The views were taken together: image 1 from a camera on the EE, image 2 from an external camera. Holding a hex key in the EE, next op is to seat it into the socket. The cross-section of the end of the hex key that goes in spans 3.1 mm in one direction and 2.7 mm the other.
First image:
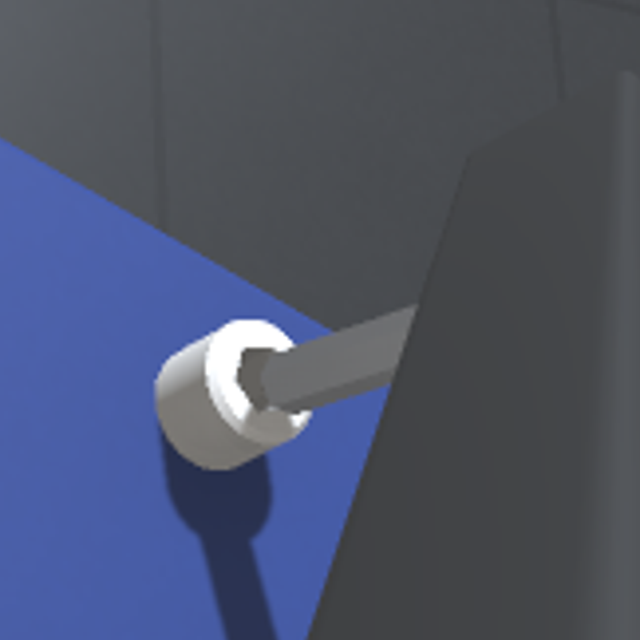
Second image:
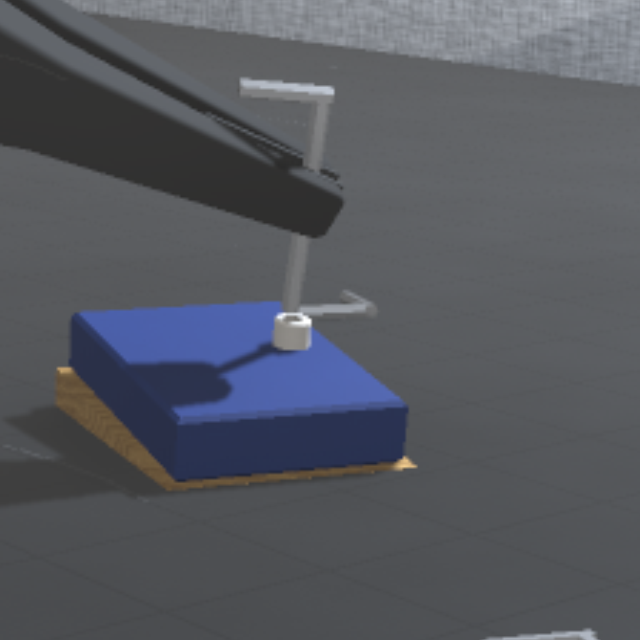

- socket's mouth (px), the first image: (265, 379)
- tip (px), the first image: (280, 385)
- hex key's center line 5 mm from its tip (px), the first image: (355, 360)
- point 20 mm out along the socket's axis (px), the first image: (532, 239)
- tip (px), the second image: (289, 311)
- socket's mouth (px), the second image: (292, 318)
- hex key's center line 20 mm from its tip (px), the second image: (306, 203)
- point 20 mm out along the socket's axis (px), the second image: (301, 203)
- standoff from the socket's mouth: 1 mm
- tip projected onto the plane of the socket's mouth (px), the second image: (289, 318)
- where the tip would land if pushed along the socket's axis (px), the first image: (264, 393)
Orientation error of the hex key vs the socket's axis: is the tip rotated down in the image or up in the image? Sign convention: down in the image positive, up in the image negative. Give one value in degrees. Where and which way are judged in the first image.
-7
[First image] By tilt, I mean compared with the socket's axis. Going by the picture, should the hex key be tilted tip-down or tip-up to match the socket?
tip-down
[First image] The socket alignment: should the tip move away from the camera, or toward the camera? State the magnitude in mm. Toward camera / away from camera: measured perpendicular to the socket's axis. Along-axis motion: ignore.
0 mm
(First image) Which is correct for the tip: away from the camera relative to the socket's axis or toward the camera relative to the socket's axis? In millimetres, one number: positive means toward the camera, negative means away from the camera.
0
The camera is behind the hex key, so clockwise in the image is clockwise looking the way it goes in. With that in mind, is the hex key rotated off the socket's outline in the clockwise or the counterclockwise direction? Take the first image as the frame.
It's rotated off in the clockwise direction.
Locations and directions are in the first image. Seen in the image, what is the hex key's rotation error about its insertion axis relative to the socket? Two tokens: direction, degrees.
clockwise 14
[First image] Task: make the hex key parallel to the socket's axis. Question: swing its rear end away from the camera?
no
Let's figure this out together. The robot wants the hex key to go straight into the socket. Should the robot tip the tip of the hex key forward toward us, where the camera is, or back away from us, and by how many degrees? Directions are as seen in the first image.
Back away from us, 6 degrees.
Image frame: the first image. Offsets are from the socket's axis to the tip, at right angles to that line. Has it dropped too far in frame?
Yes
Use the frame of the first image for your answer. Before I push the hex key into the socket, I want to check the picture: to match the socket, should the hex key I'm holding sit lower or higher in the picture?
higher
